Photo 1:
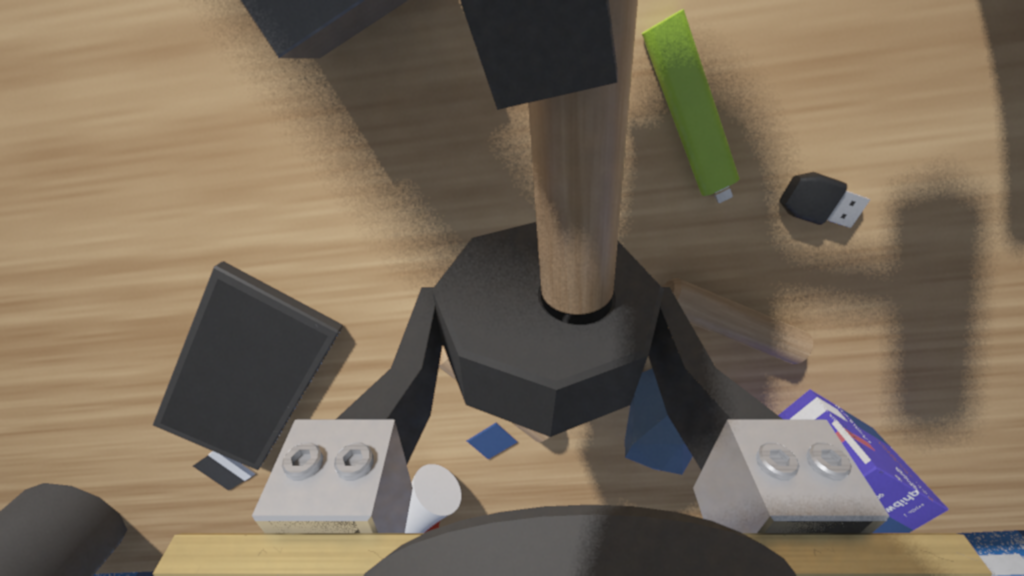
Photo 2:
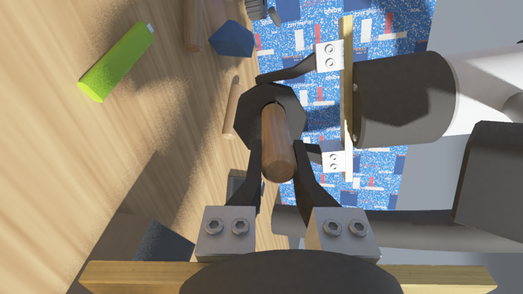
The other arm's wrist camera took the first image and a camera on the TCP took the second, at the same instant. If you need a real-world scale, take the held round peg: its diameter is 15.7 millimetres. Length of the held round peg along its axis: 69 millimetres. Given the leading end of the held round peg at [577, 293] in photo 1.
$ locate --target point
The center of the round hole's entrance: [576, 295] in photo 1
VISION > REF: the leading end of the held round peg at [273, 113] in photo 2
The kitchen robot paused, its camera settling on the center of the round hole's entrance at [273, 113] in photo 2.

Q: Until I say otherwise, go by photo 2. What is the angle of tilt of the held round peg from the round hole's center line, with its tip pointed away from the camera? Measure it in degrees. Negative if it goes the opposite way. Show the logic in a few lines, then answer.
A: If it were straight, the held round peg would be seen about 15° from end-on
It's seen about 21° from end-on
Its rear end leans 21 - 15 = 6° away from the camera, so its tip points toward the camera
Answer: -6
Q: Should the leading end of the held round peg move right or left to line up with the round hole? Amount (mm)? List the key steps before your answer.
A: Tip at [273, 113], round hole at [273, 113]
Gap along the axis ≈ 0.7 mm
Pushed straight in, it lands at [273, 113]
Its miss has a component of 0.0 px left
Scale that way ≈ 1.44 px/mm
Offset = 0.0 / 1.44 = 0.0 mm
Answer: 0.0 mm
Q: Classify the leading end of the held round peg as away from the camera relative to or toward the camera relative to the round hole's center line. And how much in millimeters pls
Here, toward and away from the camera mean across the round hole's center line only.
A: 0.0 mm
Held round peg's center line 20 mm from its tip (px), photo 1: [577, 220]
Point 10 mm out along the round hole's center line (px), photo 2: [273, 117]
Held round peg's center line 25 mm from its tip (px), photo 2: [274, 128]
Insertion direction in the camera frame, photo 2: [0.02, -0.40, 0.92]
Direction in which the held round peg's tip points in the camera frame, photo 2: [0.00, -0.49, 0.87]
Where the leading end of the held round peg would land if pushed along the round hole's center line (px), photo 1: [576, 295]
